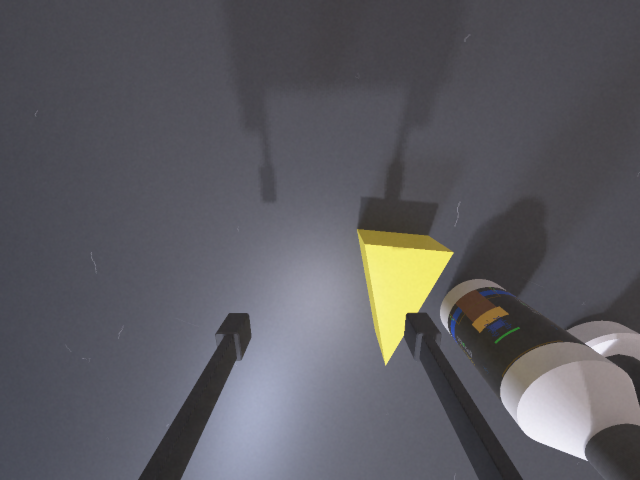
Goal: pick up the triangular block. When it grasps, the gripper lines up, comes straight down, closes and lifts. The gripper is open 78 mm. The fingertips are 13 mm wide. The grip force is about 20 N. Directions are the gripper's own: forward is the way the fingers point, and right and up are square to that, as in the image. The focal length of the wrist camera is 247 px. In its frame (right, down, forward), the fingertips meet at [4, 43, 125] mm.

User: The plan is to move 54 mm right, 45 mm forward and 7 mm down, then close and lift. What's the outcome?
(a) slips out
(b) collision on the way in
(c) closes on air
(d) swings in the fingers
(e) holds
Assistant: c
